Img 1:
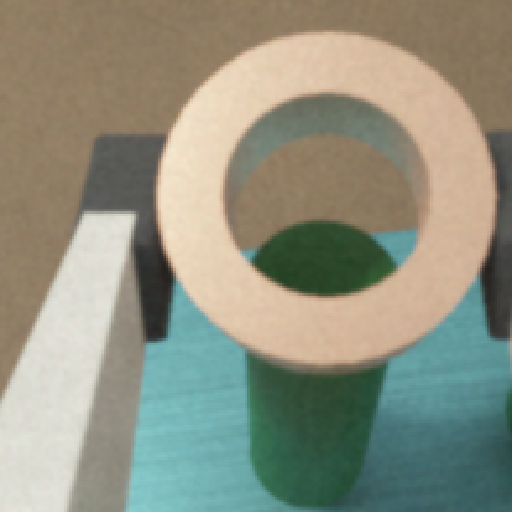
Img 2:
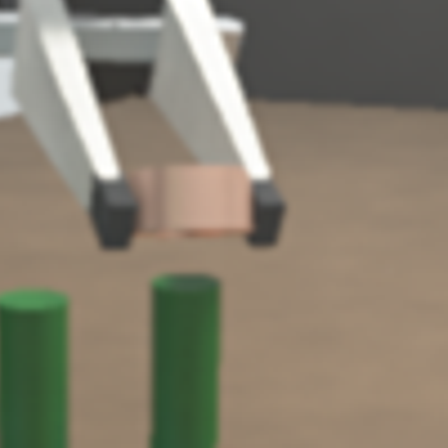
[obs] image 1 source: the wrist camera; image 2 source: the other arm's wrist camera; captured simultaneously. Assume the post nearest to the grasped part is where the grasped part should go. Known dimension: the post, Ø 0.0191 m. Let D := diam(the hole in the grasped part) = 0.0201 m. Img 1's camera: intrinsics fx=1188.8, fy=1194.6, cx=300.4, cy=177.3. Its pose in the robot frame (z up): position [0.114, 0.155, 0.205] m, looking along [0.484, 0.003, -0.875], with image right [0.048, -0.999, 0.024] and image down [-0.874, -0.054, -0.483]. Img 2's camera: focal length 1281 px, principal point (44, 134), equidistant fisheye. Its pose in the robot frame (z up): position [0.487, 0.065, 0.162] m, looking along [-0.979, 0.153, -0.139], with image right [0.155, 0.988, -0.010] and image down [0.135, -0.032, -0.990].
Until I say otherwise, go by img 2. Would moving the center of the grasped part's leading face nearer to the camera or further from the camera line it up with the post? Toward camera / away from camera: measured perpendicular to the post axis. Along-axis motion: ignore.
Further

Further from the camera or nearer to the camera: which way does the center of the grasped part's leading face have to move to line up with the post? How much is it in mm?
Further, 2.1 mm

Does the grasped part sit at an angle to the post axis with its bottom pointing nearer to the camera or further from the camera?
Nearer

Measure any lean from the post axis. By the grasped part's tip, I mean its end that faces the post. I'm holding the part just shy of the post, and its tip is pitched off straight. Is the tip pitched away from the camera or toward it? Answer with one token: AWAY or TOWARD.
TOWARD

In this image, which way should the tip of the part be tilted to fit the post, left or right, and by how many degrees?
Left, 2 degrees

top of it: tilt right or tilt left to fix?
right
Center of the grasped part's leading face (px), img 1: (326, 224)
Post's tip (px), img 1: (323, 292)
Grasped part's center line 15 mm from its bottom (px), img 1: (326, 195)
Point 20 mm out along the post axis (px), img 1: (331, 214)
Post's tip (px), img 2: (186, 281)
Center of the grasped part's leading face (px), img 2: (190, 234)
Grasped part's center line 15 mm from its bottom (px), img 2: (188, 177)
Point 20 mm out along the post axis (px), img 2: (187, 207)
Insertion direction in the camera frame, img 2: [0.01, 0.99, 0.14]
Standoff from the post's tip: 13.2 mm
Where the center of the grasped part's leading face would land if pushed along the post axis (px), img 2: (189, 283)
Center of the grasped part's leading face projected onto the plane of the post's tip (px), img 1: (321, 274)

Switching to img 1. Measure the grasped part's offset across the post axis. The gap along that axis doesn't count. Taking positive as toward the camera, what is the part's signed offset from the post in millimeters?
-2.3 mm

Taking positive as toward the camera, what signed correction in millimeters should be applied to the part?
+2.3 mm
